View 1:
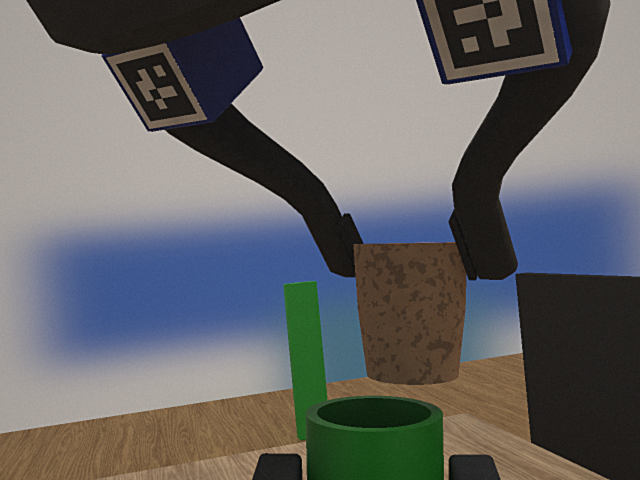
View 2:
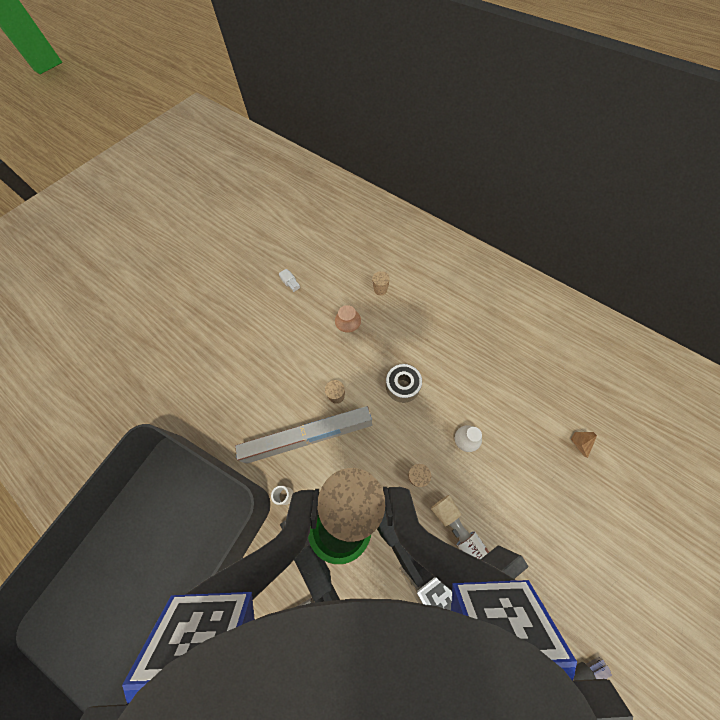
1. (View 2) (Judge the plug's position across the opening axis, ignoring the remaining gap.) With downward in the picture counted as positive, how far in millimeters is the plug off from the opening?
-7.3 mm
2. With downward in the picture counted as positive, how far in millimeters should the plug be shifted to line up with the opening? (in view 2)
+7.3 mm
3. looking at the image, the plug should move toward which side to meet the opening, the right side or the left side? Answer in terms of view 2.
the left side
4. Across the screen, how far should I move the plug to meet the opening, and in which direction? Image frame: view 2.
4.8 mm to the left
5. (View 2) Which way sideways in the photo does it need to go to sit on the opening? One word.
left
